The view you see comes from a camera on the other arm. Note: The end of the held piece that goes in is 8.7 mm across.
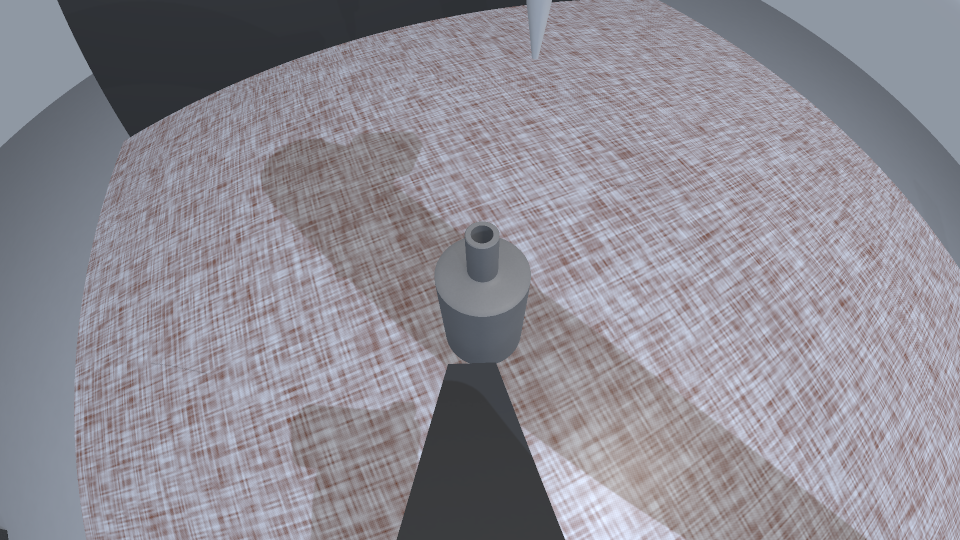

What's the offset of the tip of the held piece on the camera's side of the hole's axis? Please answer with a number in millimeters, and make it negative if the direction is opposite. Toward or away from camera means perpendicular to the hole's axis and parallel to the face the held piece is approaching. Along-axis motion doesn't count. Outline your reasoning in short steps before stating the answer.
Tip at (535, 58), hole at (482, 234)
Gap along the axis ≈ 78.6 mm
Pushed straight in, it lands at (518, 233)
Its miss has a component of 2.1 px further from the camera
Scale that way ≈ 1.9 px/mm
Offset = 2.1 / 1.9 = 1.1 mm
=> -1.1
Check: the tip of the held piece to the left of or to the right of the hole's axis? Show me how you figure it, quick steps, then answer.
Tip at (535, 58), hole at (482, 234)
Gap along the axis ≈ 78.6 mm
Pushed straight in, it lands at (518, 233)
Its miss has a component of 36.7 px to the right
Scale that way ≈ 2.43 px/mm
Offset = 36.7 / 2.43 = 15.1 mm
=> right
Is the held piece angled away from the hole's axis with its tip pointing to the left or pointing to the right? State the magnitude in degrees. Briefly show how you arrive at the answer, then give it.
Tip at (535, 58)
10 mm back along its center line: (537, 24)
If it were straight, that would be at (537, 25)
The difference has a component of 0.0 px to the left
At about 3.81 px/mm, that's 0.0 / 3.81 = 0.0 mm
Its tail end leans asin(0.0 / 10) = 0° that way
=> 0°
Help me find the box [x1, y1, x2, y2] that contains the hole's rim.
[470, 225, 493, 243]
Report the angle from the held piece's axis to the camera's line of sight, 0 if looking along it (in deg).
69
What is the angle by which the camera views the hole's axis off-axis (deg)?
38
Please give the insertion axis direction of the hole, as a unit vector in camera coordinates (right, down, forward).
[0.00, 0.54, 0.84]
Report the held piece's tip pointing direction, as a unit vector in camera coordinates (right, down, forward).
[0.00, 0.62, 0.79]
